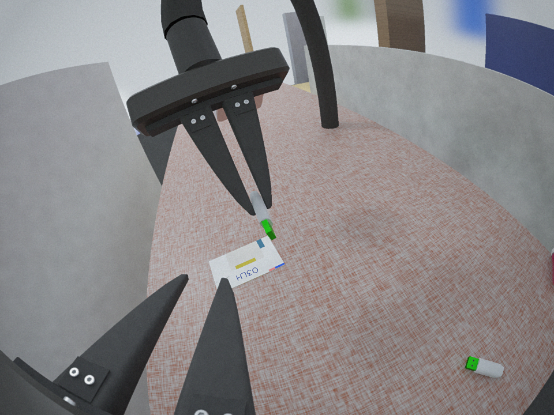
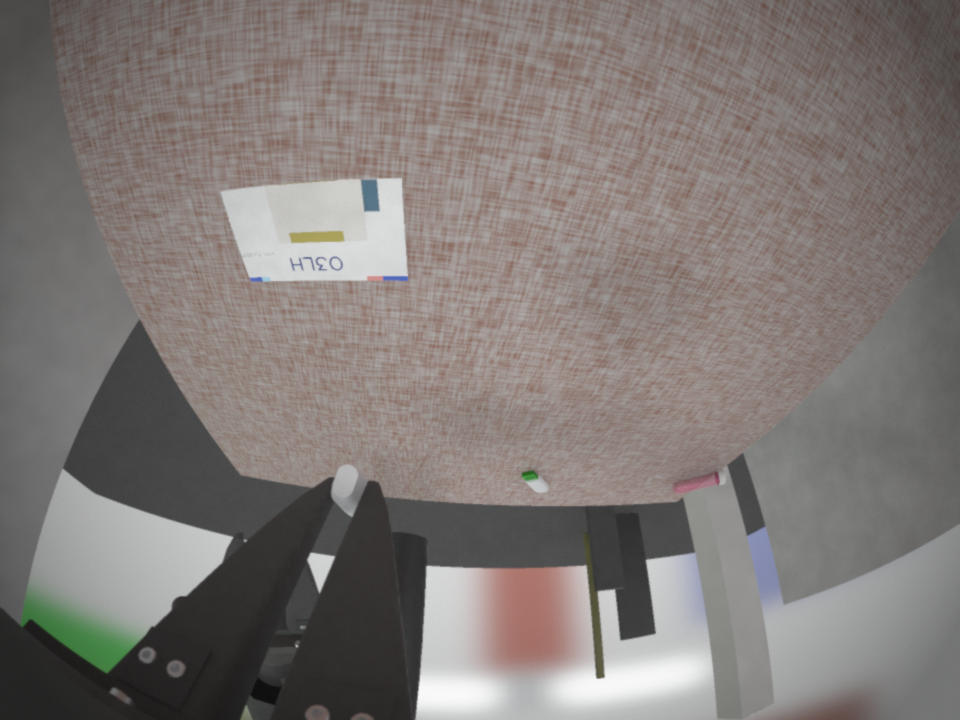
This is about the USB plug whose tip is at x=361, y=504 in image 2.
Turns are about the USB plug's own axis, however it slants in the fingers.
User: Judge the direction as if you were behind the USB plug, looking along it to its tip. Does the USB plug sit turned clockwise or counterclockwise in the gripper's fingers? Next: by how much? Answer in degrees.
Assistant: 13 degrees clockwise

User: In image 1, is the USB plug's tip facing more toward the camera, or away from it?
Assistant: Toward

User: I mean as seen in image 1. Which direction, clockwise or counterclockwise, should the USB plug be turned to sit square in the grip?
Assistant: Clockwise

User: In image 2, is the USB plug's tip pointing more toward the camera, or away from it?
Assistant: Away
